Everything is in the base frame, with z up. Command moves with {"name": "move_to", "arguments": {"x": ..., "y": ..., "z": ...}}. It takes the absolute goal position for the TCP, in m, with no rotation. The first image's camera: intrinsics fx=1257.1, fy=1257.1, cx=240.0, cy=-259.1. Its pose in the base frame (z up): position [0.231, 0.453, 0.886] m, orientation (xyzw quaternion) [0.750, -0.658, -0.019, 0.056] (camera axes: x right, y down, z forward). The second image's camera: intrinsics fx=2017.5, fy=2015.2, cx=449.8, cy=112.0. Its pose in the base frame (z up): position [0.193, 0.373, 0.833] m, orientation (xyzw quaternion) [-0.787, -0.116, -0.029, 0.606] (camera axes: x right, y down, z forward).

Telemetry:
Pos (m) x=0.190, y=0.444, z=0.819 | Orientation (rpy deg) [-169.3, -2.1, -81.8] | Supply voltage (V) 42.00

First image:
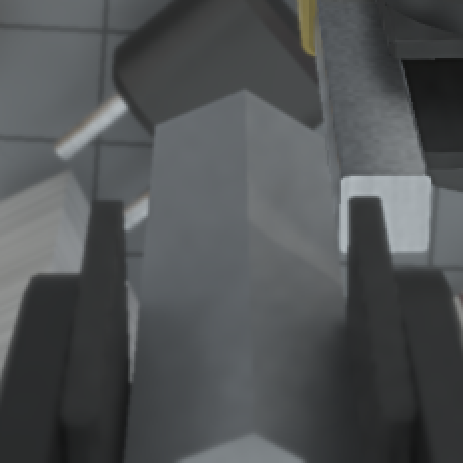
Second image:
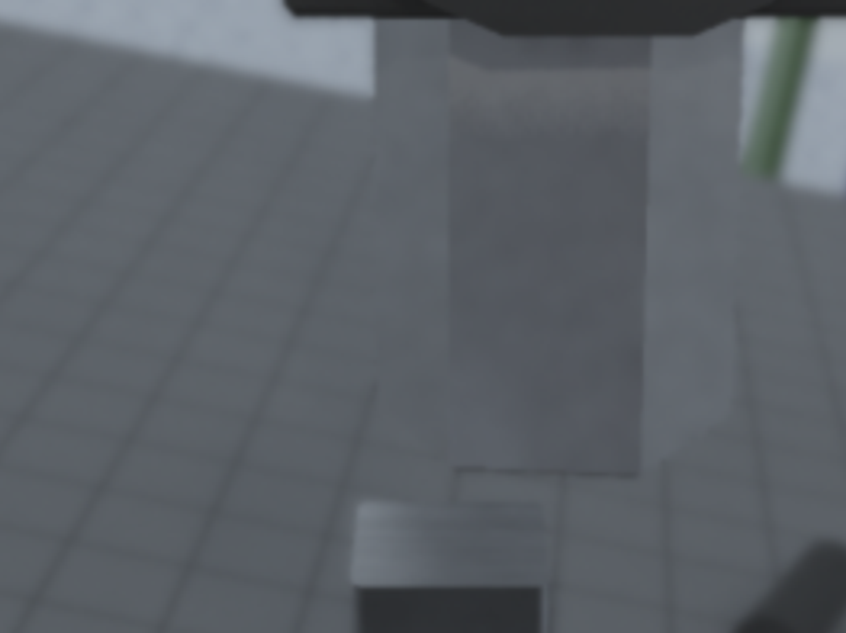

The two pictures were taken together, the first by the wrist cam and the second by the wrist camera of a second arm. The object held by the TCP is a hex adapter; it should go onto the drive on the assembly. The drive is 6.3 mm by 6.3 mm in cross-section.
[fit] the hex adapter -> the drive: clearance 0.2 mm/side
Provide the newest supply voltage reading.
42.00 V
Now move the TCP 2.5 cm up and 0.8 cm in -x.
{"name": "move_to", "arguments": {"x": 0.182, "y": 0.444, "z": 0.844}}
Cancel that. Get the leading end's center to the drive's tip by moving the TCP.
{"name": "move_to", "arguments": {"x": 0.188, "y": 0.433, "z": 0.819}}
